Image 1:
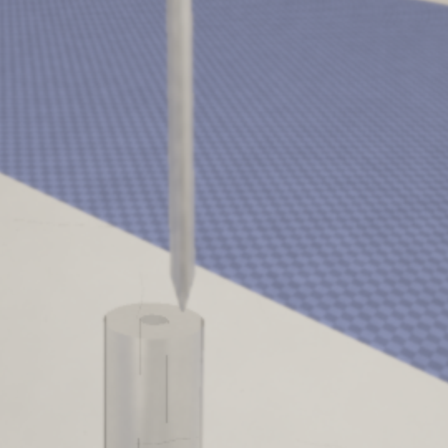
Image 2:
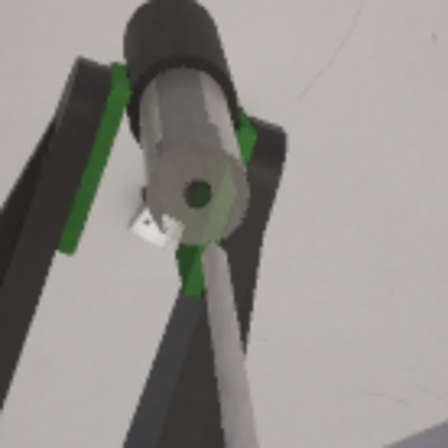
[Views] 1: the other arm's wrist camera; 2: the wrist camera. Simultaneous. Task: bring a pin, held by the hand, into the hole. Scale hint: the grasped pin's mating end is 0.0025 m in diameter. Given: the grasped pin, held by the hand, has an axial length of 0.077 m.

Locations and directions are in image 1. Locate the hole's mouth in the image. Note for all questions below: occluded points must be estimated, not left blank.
(153, 319)

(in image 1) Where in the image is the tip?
(182, 310)

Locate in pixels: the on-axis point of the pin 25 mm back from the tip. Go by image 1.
(180, 67)

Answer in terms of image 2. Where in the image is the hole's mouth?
(197, 194)

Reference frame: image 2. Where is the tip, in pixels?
(211, 243)

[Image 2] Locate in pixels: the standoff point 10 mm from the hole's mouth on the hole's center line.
(204, 232)

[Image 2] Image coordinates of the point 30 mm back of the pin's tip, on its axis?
(233, 386)

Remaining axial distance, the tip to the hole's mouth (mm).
2 mm

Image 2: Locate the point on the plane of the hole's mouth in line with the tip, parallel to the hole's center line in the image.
(210, 234)

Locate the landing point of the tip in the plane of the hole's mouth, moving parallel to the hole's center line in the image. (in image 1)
(182, 332)

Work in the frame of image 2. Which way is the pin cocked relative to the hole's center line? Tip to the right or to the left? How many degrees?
Right, 1 deg

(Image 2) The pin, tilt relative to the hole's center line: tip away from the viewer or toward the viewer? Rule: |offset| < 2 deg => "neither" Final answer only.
neither

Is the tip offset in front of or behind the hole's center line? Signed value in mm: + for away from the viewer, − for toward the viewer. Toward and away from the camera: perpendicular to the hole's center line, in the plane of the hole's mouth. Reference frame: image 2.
4

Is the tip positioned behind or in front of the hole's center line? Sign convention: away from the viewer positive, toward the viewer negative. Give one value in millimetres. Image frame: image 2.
4

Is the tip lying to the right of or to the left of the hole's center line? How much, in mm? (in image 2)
Right, 1 mm

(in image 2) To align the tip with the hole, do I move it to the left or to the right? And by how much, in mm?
Left, 1 mm

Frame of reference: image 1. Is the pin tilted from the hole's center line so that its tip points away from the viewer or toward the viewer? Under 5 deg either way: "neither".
neither
